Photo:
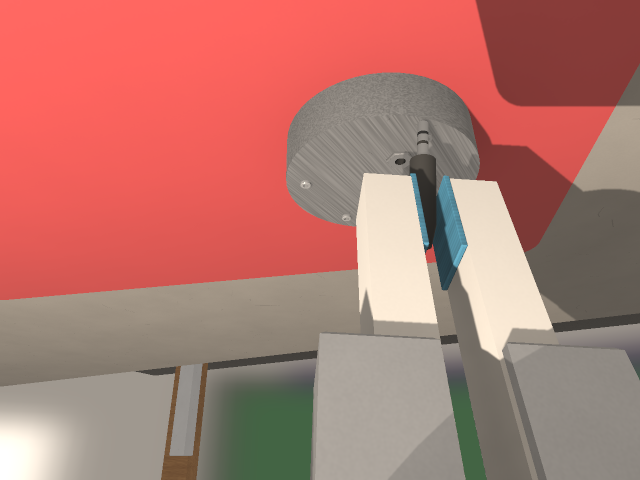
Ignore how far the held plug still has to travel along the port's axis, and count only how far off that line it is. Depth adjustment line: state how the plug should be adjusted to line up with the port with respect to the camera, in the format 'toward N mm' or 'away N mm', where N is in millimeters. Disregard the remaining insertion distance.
away 19.0 mm
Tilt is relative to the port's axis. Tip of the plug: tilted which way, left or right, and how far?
7° to the right
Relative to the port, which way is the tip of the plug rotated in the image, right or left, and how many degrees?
Right, 7 degrees
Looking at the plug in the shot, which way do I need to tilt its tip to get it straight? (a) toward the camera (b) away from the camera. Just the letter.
b
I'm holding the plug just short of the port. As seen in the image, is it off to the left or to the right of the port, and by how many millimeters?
To the right, 9.1 mm
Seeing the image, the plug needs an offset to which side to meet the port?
The left
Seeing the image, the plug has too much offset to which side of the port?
The right
